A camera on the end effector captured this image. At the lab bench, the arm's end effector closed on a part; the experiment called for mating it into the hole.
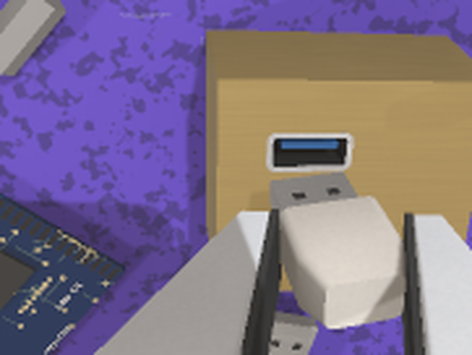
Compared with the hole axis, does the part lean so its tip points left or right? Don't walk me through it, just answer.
Left
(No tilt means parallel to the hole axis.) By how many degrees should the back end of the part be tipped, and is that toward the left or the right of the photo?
3°, toward the left.
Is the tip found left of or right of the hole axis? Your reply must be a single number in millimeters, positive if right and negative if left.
-2.6
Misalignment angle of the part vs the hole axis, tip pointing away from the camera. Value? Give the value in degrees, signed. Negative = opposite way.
-4
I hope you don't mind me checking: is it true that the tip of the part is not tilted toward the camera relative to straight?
No
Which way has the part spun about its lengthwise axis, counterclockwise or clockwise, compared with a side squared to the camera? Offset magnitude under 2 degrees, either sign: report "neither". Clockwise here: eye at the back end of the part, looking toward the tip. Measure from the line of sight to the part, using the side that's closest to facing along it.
Clockwise
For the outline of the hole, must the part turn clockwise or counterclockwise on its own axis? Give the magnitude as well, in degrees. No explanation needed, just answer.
Clockwise, 5 degrees
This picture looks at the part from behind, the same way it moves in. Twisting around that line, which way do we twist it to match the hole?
Clockwise.
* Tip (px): [306, 187]
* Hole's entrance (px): [310, 152]
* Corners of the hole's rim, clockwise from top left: [273, 138], [347, 137], [345, 165], [272, 166]
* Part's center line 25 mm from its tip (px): [354, 281]
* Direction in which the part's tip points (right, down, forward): [-0.29, -0.56, 0.78]
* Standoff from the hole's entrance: 10.1 mm
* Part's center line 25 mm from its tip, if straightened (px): [340, 275]
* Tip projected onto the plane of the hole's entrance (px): [296, 159]
